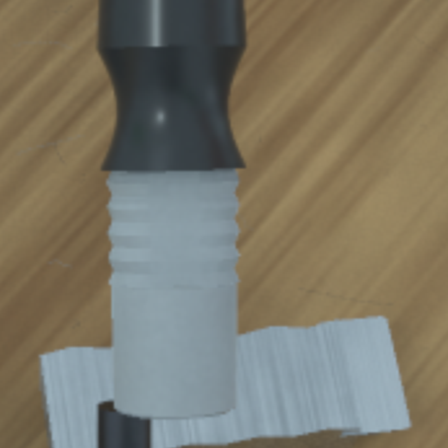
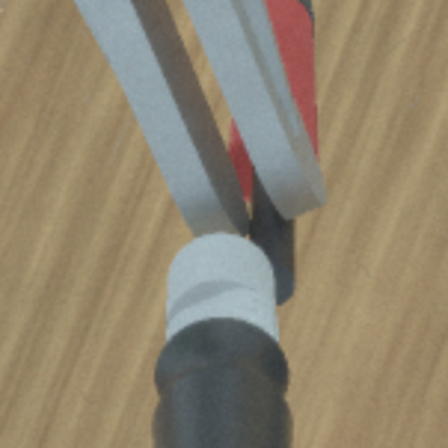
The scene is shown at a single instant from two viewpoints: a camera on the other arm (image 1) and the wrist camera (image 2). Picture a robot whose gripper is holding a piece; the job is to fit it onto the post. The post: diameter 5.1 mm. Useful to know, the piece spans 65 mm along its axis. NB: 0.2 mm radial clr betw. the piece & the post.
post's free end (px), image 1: (124, 405)
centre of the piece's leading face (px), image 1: (175, 408)
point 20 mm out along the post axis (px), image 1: (124, 186)
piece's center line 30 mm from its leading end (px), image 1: (172, 65)
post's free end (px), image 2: (271, 284)
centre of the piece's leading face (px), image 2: (220, 281)
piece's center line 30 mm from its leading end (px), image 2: (222, 422)
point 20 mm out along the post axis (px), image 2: (270, 368)
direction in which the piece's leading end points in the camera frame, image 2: [-0.02, -0.55, 0.84]
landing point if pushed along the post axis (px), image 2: (220, 279)
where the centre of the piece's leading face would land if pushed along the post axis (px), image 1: (175, 412)

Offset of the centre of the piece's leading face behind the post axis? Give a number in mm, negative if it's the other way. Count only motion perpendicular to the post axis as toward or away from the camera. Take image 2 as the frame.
0

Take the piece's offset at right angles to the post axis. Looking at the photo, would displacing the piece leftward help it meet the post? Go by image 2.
No

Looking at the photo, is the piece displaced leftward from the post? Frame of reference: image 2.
Yes

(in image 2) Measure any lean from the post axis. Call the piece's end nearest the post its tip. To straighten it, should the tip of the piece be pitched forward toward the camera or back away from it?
The tip should be pitched back away from the camera.

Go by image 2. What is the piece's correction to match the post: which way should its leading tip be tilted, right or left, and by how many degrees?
Right, 2 degrees

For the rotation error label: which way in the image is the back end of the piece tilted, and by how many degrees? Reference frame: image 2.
Right, 2°

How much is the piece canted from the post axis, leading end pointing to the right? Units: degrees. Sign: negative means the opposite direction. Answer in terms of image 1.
1
